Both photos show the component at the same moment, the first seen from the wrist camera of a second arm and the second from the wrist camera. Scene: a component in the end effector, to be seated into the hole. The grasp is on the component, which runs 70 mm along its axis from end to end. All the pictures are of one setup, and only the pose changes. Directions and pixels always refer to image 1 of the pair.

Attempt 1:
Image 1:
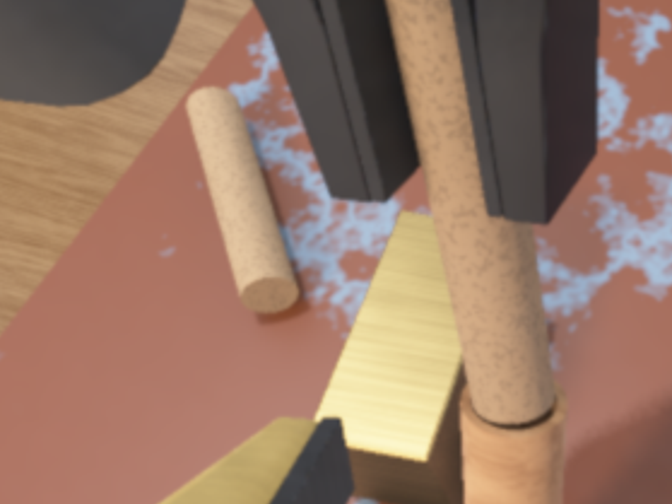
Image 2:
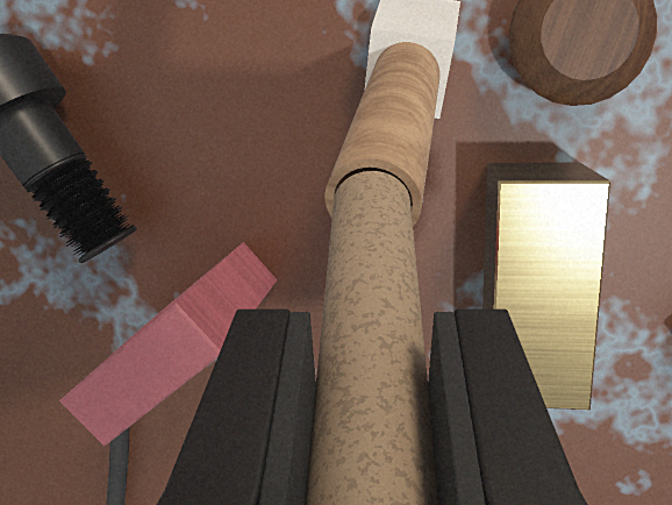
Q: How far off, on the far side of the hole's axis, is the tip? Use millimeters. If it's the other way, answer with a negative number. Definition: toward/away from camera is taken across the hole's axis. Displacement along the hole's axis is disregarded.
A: -0.2

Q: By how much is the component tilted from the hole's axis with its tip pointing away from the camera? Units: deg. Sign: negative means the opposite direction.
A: -3

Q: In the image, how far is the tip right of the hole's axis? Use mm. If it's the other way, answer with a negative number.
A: -0.1

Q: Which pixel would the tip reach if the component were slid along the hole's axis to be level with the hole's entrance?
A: (514, 402)

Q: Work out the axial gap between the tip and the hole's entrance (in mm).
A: 1.2

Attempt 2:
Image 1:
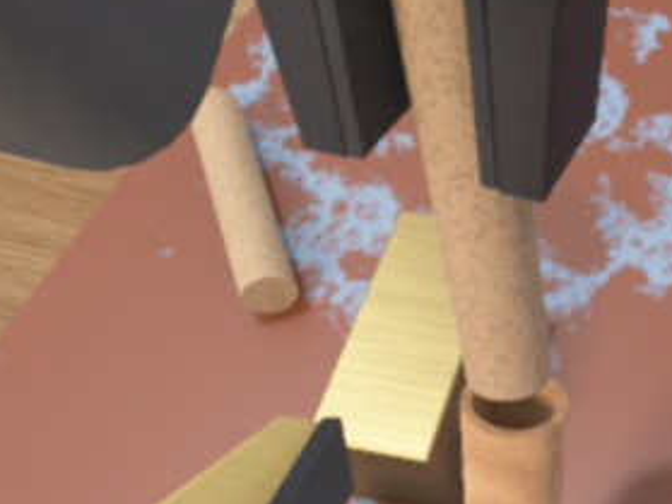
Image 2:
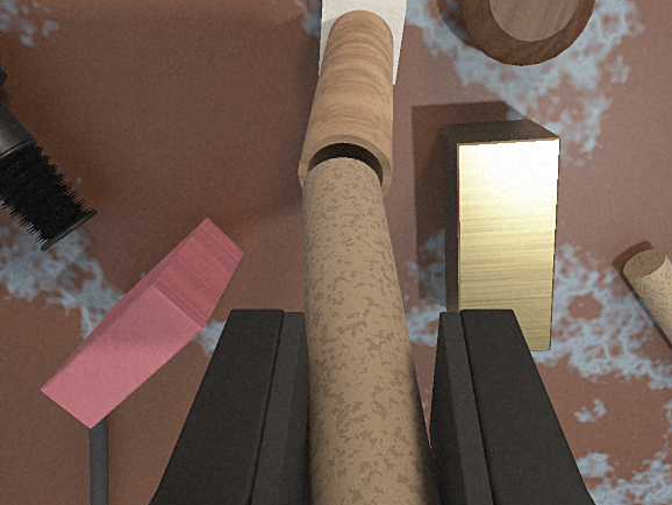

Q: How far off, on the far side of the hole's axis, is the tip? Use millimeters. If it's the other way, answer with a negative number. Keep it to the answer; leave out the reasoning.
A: -2.1

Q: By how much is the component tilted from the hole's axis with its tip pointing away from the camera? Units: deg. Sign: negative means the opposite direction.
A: -3

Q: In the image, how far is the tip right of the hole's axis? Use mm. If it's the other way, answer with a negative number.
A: -0.8

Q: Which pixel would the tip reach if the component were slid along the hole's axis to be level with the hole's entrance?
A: (510, 409)

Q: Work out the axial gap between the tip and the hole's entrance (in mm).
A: 7.9

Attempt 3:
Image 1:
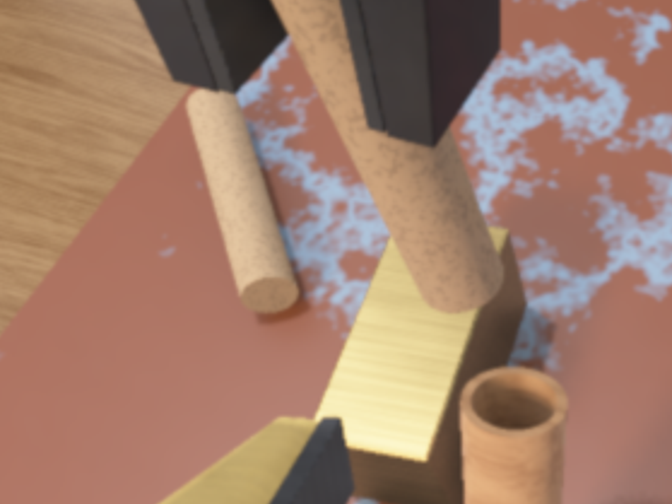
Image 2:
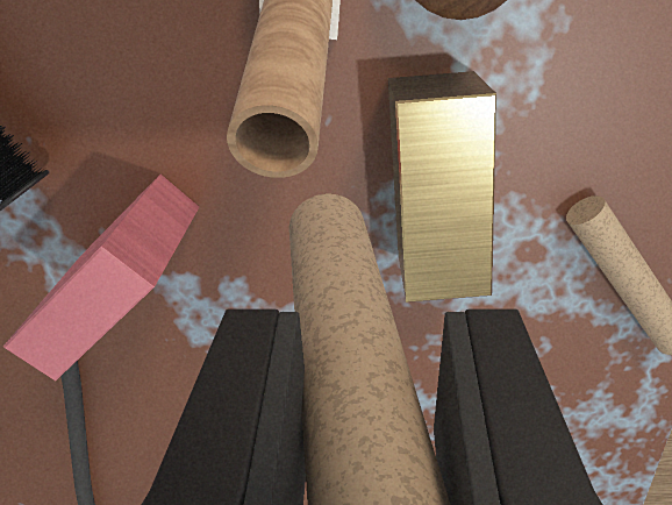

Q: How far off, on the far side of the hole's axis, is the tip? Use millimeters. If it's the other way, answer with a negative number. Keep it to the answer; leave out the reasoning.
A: 9.8

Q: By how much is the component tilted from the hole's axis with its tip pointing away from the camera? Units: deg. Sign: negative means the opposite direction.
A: 13

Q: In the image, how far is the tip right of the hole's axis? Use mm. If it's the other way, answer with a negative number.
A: -8.3

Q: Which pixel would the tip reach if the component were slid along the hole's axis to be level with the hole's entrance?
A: (465, 364)

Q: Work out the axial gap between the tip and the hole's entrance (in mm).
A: 17.7

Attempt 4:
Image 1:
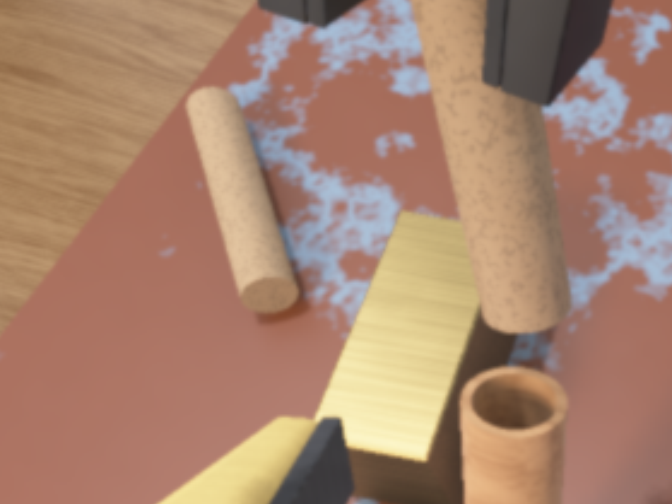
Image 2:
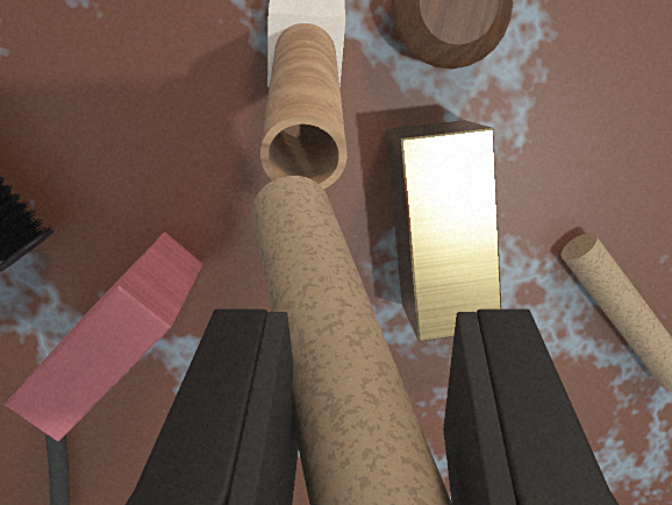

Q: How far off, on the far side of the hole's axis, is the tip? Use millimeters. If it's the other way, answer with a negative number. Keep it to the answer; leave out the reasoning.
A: -1.0

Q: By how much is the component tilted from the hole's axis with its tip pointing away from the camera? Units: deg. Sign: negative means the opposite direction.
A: -3

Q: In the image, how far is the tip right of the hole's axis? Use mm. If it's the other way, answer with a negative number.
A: 1.9

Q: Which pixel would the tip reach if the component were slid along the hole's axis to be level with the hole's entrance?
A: (526, 405)

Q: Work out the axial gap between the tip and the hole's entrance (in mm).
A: 20.5

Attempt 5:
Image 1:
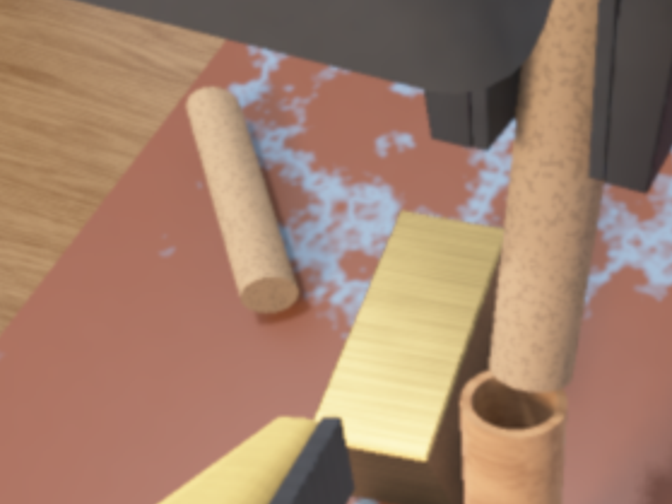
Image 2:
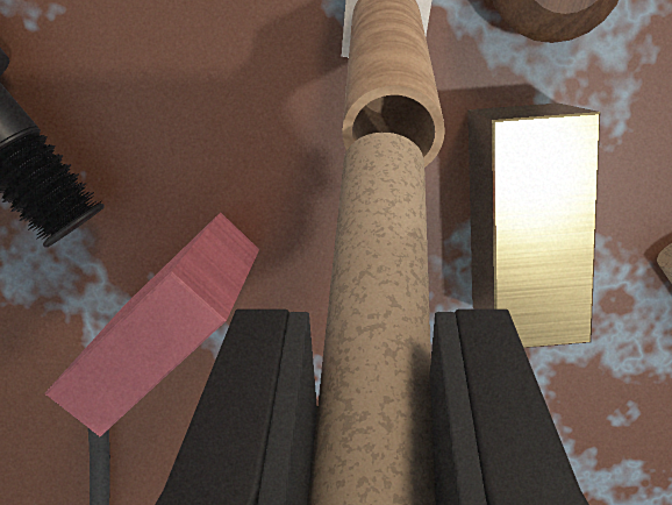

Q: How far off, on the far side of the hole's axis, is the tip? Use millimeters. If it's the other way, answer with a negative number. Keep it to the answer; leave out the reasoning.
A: 2.6

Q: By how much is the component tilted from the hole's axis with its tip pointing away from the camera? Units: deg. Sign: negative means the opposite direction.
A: -9

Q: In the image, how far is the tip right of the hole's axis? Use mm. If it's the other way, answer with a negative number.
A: 2.8

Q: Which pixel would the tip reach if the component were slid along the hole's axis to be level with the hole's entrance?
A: (531, 391)

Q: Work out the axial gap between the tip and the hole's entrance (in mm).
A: 4.9
